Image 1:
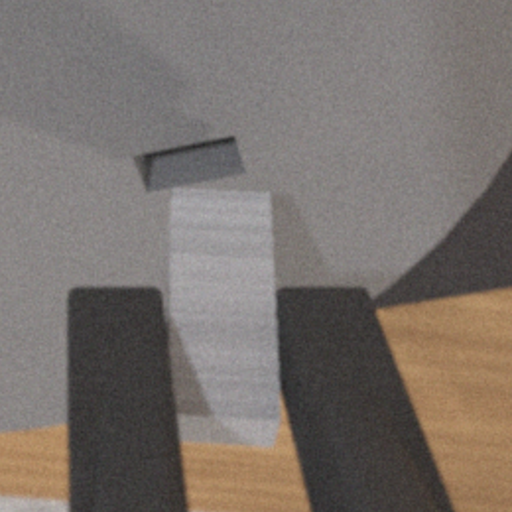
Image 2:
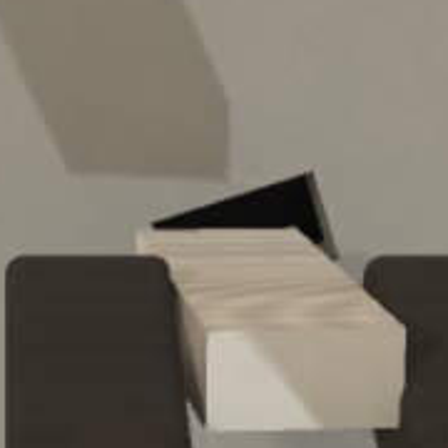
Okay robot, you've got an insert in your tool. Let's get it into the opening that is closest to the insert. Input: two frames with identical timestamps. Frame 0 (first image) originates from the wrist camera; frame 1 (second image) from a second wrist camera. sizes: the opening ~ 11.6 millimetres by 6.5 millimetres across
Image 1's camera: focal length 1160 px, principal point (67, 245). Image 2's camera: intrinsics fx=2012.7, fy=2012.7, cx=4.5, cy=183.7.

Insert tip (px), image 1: (218, 206)
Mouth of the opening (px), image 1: (189, 164)
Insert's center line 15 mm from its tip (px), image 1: (219, 322)
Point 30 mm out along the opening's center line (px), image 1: (204, 397)
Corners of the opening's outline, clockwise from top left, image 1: (131, 156), (234, 135), (246, 173), (147, 192)
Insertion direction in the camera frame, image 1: [0.02, -0.79, 0.61]
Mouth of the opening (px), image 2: (245, 241)
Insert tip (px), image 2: (216, 269)
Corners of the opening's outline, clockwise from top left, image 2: (150, 223), (312, 170), (339, 259), (178, 310)
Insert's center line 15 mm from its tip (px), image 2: (260, 324)
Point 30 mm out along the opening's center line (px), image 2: (321, 363)
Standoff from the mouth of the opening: 6.4 mm
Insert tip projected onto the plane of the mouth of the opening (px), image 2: (204, 247)
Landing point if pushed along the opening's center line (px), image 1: (214, 162)

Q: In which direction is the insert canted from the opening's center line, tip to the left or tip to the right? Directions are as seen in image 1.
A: Right

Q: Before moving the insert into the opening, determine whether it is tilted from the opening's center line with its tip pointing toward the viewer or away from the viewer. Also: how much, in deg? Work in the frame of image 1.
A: Toward, 1°

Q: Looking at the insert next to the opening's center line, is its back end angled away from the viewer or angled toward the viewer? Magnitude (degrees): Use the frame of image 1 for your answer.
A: Away, 1°

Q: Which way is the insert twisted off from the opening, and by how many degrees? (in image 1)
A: Clockwise, 18°

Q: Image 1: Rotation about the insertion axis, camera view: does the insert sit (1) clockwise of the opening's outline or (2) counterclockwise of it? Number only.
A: 1
